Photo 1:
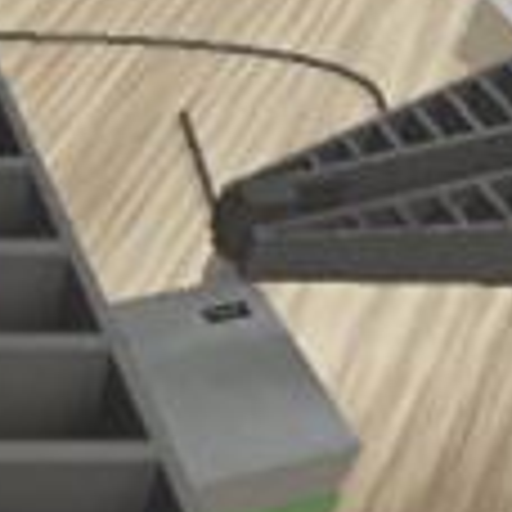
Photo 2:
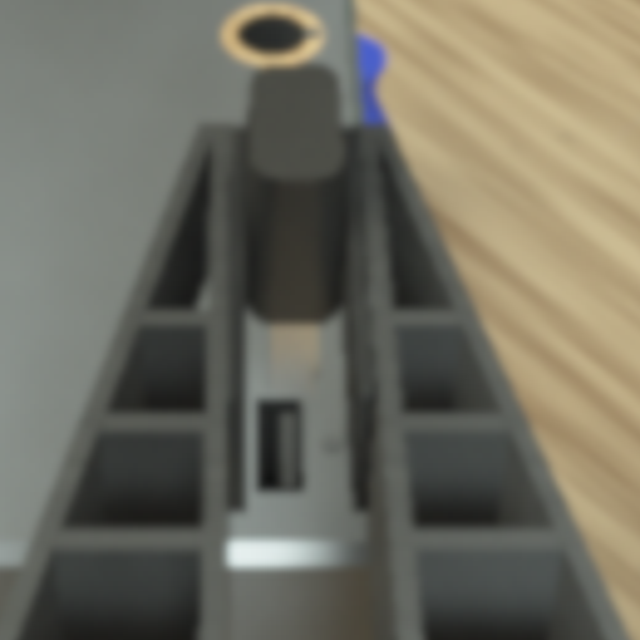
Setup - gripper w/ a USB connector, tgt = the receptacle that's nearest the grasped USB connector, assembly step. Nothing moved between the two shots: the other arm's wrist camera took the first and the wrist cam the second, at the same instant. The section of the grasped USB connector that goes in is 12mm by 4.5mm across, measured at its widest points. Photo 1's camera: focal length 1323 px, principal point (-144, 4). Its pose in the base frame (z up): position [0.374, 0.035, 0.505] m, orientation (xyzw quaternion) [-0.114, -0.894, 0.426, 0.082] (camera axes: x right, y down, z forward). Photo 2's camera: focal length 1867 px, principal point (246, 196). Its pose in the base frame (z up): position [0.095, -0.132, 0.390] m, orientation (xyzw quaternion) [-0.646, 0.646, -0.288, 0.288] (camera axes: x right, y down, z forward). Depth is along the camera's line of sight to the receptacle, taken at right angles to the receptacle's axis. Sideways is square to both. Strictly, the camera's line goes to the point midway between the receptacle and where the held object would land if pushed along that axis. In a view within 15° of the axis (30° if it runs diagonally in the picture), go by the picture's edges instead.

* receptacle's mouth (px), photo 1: (226, 312)
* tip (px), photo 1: (224, 281)
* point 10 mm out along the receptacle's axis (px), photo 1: (236, 286)
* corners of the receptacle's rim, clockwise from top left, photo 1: (199, 310), (244, 300), (253, 315), (209, 325)
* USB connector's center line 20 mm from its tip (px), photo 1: (252, 224)
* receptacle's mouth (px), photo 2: (279, 444)
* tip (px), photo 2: (291, 343)
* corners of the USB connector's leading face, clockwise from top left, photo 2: (267, 295), (312, 295), (315, 394), (268, 394)
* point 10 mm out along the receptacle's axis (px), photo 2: (280, 376)
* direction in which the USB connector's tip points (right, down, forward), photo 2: [0.00, 0.66, 0.75]
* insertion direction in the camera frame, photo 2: [0.00, 0.74, 0.67]
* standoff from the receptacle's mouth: 11.4 mm
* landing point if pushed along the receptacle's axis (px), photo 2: (289, 421)
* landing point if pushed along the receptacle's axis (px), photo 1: (213, 311)
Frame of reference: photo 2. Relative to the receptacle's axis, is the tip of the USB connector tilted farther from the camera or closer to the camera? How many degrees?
7° farther
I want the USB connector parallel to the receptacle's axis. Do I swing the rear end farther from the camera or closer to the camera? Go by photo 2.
farther
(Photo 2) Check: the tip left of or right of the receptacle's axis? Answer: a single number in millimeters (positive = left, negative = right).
-0.9
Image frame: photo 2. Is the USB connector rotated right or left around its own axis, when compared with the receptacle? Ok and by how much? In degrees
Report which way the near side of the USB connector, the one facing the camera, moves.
0°
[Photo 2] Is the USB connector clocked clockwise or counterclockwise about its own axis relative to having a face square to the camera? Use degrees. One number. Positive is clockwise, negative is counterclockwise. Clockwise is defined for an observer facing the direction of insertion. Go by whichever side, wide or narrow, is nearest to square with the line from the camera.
-2
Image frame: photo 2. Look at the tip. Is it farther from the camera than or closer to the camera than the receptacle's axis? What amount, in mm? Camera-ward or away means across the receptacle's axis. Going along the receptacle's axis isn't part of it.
3.0 mm farther
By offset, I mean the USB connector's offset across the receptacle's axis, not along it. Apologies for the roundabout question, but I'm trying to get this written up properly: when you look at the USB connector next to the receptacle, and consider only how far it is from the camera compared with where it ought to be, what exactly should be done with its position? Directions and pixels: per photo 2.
Move it closer to the camera
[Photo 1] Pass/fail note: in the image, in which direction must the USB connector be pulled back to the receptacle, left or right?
Right
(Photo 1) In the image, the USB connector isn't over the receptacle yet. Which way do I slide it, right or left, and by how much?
Right, 2.9 mm
